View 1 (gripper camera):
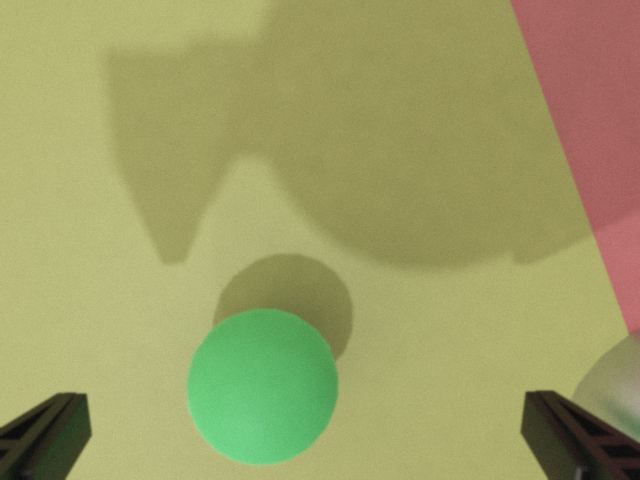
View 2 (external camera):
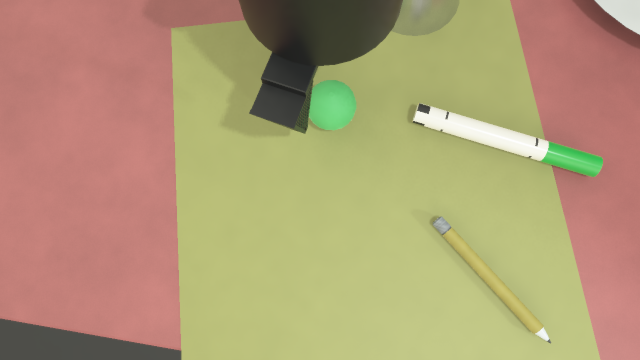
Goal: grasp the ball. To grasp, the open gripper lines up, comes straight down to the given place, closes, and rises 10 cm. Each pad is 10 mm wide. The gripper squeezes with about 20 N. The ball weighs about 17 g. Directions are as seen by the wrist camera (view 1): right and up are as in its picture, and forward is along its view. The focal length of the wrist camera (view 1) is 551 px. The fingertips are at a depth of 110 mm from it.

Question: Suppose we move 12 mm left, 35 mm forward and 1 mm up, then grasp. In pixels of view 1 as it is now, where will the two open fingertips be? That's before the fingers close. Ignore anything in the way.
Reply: [101, 368] and [428, 367]

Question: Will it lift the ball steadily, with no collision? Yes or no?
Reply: Yes

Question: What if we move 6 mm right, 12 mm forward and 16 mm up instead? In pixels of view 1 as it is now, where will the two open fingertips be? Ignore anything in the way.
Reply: [141, 325] and [530, 325]

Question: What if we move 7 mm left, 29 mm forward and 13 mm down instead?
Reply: [110, 430] and [451, 428]

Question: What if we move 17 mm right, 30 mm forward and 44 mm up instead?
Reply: [206, 200] and [543, 201]
